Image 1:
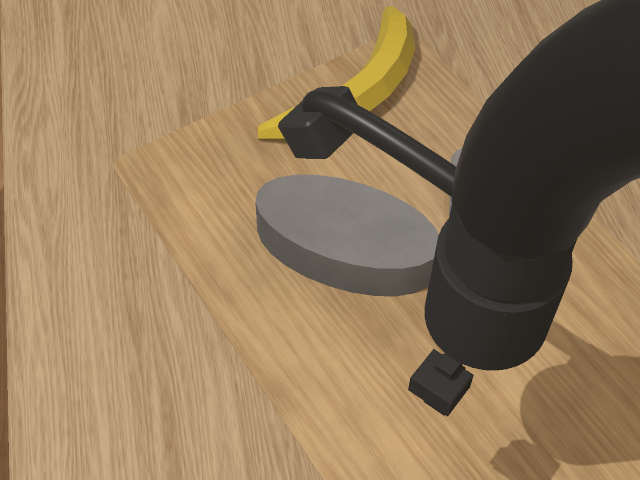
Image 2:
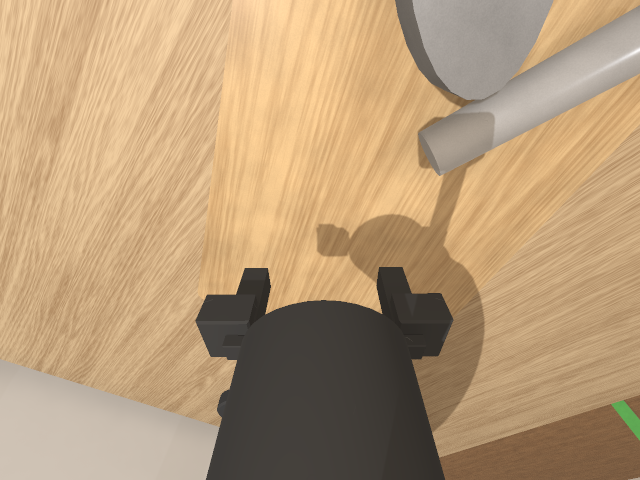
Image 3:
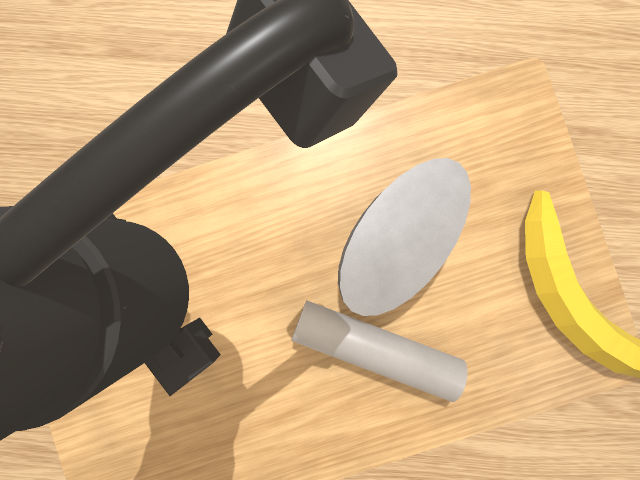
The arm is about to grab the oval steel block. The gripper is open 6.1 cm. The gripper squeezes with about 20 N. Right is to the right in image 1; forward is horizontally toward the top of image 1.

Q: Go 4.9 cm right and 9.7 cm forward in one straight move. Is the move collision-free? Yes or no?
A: Yes
